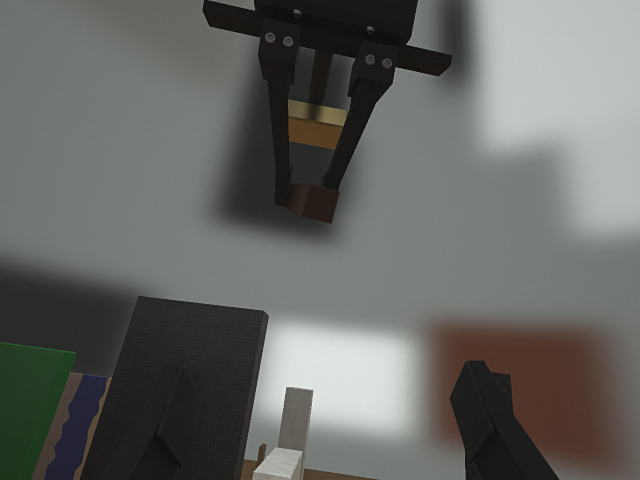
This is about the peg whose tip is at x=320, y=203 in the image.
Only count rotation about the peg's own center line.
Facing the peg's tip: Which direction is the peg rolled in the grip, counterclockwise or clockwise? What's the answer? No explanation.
Clockwise

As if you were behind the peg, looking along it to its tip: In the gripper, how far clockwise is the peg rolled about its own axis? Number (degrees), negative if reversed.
-5

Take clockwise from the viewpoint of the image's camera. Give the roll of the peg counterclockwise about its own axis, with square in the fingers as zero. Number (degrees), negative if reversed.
-5

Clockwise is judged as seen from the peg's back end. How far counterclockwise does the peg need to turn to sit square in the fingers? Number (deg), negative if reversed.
-5
